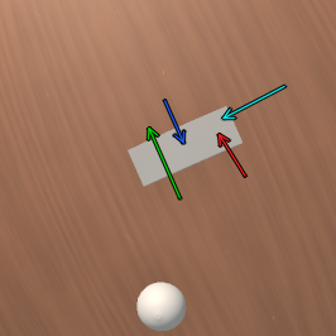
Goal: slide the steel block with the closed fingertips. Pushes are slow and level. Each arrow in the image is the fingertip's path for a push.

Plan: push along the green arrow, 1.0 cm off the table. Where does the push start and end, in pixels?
From (179, 198) to (149, 128)

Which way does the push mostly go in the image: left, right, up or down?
up

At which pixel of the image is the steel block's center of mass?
(185, 146)

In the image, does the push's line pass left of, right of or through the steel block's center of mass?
Left of it

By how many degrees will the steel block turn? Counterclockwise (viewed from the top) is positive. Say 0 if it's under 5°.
-54
